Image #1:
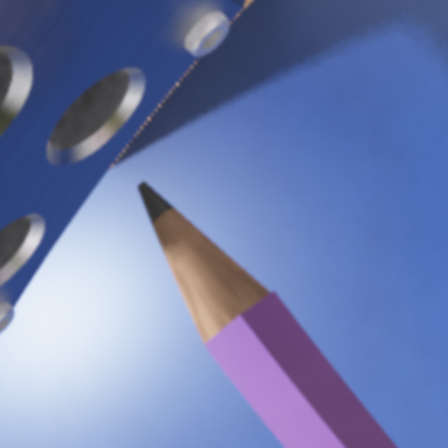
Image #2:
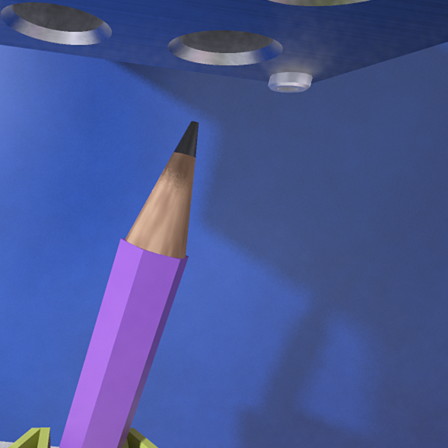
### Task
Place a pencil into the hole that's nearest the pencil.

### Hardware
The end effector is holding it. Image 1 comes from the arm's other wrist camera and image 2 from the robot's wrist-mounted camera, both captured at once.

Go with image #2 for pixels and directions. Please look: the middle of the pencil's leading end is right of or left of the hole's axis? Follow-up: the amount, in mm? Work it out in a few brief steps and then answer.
Leading end at (194, 122), hole at (222, 50)
Gap along the axis ≈ 9.1 mm
Pushed straight in, it lands at (208, 49)
Its miss has a component of 13.7 px left
Scale that way ≈ 8.0 px/mm
Offset = 13.7 / 8.0 = 1.7 mm
So: Left, 1.7 mm
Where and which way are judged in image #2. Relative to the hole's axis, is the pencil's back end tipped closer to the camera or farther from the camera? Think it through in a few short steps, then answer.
If it were straight, the pencil would be seen about 83° from end-on
It's seen about 79° from end-on
Its back end leans 83 - 79 = 4° closer to the camera, so its leading end points farther from the camera
So: Closer
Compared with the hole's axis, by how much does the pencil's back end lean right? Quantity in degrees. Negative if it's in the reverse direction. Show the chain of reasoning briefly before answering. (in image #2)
Leading end at (194, 122)
50 mm back along its center line: (98, 426)
If it were straight, that would be at (137, 425)
The difference has a component of 37.1 px left
At about 6.01 px/mm, that's 37.1 / 6.01 = 6.2 mm
Its back end leans asin(6.2 / 50) = 7° that way, so its leading end points right
So: -7
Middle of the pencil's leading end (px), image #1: (141, 184)
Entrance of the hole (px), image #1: (96, 117)
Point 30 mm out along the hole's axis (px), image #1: (282, 310)
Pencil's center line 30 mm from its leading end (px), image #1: (306, 406)
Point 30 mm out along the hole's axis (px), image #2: (179, 268)
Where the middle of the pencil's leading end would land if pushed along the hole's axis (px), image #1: (90, 129)
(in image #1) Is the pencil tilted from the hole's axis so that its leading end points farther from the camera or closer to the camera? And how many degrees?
Closer, 1°
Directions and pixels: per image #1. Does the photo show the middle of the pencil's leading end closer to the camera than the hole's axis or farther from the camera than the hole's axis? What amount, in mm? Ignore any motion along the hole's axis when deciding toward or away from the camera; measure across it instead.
Farther, 1.0 mm
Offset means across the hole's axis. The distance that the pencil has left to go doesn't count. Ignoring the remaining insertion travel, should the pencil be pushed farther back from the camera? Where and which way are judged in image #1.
No.
